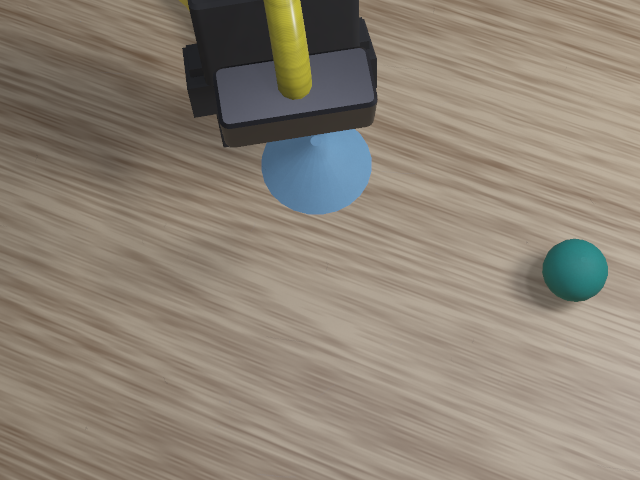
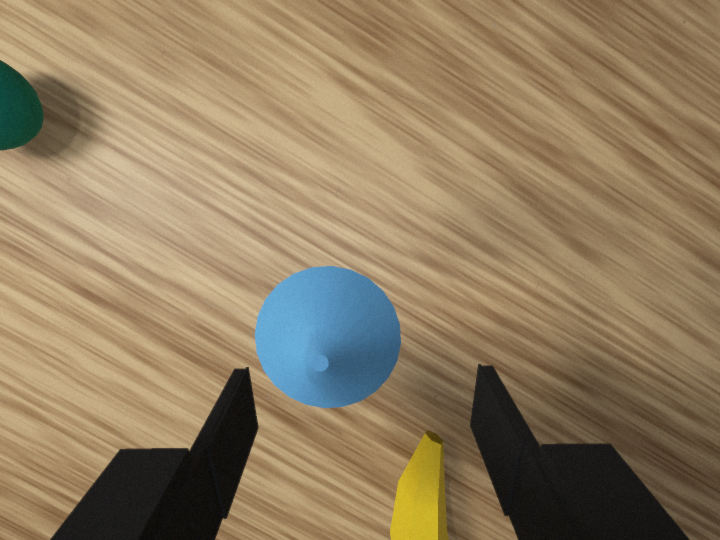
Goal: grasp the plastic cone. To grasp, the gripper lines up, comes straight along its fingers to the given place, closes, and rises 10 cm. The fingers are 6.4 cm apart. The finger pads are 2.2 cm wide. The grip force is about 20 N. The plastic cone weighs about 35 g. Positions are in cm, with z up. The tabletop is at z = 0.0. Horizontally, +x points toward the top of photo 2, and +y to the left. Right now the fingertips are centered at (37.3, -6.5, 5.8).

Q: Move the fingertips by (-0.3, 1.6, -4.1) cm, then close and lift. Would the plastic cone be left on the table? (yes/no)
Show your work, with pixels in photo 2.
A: Open fingertips: (247, 356) and (402, 354)
Their height above the table: 1.7 cm
Way in: clear.
The fingers overlap it by 1.2 cm from their tips.
They meet a corner or a slope.
That's too steep for friction to hold.
Answer: yes

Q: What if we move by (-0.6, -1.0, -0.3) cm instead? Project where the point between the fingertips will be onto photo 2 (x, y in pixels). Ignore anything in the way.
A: (397, 413)

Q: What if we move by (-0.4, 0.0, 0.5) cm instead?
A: (363, 421)

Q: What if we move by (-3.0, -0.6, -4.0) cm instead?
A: (378, 418)

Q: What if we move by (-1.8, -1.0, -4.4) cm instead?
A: (386, 387)

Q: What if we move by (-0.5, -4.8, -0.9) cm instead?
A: (512, 396)

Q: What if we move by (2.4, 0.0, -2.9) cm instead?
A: (363, 297)
